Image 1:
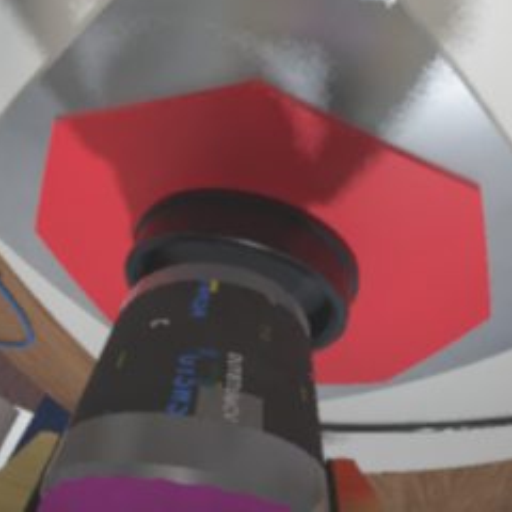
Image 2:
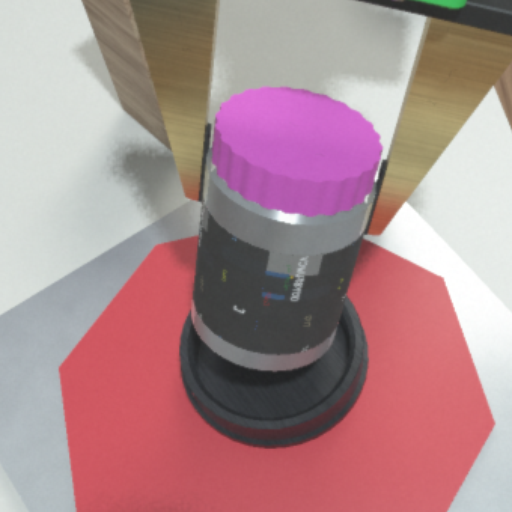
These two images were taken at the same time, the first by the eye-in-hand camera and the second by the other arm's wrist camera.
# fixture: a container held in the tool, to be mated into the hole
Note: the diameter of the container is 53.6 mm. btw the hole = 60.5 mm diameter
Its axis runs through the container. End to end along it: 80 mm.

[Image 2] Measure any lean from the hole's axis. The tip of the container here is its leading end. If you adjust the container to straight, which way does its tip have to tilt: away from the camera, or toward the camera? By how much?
Away from the camera, 15.7 degrees

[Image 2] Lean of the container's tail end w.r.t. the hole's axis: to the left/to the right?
Right

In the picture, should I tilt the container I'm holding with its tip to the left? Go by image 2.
No

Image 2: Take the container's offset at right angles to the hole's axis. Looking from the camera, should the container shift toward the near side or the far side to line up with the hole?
Near side

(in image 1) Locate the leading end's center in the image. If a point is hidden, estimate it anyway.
(213, 332)

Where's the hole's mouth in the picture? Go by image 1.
(231, 308)

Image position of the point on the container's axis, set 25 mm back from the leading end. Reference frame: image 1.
(204, 393)

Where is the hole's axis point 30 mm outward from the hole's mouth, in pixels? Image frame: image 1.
(203, 391)

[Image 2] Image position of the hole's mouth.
(271, 341)

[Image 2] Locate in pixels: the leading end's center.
(264, 320)

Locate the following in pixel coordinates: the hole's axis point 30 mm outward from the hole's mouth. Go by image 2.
(262, 304)

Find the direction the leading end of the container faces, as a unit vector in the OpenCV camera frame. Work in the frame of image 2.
[-0.20, 0.66, 0.72]

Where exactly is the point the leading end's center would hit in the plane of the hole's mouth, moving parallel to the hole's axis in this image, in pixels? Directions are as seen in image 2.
(267, 334)

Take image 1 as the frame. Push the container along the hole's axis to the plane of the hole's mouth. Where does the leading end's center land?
(224, 302)

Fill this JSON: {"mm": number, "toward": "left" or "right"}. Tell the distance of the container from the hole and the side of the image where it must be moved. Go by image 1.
{"mm": 2.6, "toward": "right"}

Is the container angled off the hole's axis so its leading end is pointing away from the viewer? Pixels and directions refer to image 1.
Yes

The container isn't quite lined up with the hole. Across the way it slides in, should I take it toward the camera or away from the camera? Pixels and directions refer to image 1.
away

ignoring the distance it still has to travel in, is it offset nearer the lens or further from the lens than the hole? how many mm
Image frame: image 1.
nearer the lens, 2.5 mm
